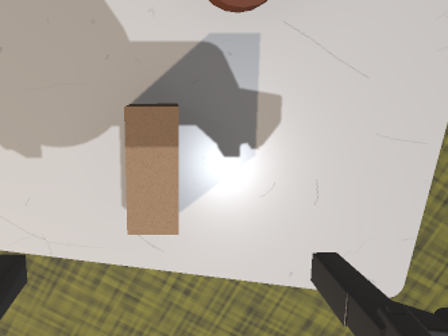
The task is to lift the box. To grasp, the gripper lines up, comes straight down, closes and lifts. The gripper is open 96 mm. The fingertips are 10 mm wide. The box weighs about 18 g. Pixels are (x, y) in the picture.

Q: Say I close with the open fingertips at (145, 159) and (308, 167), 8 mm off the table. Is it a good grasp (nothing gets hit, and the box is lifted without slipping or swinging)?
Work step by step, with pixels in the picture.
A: Way in: a finger hits the box at (141, 178).
Answer: No.
